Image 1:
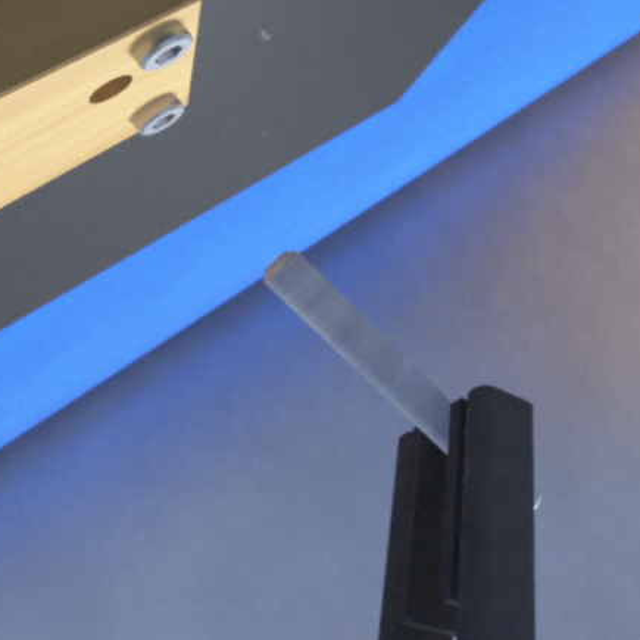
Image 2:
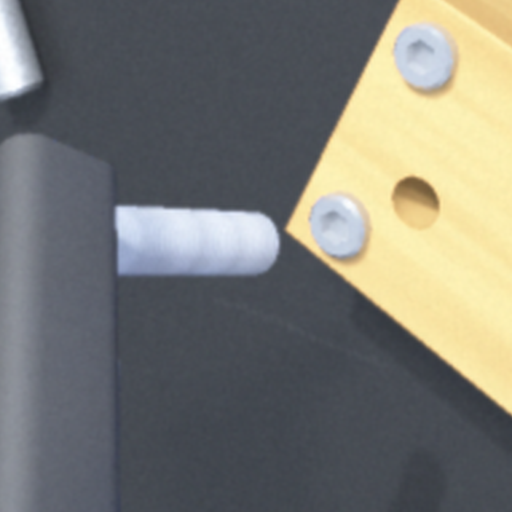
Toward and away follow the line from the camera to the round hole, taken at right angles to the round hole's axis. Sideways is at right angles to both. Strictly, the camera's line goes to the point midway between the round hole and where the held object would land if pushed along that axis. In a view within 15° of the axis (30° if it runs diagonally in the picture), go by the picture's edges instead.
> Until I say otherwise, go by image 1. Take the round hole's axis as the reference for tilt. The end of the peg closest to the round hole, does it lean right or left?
It leans left.

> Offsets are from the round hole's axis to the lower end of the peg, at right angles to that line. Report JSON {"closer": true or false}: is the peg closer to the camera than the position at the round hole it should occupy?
{"closer": false}

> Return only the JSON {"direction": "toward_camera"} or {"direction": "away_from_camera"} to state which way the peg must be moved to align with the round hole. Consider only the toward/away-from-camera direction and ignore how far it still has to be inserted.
{"direction": "toward_camera"}

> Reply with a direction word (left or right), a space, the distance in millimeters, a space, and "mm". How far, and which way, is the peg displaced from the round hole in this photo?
right 2.5 mm

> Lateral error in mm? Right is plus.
2.5 mm

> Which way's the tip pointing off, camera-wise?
Toward the camera.
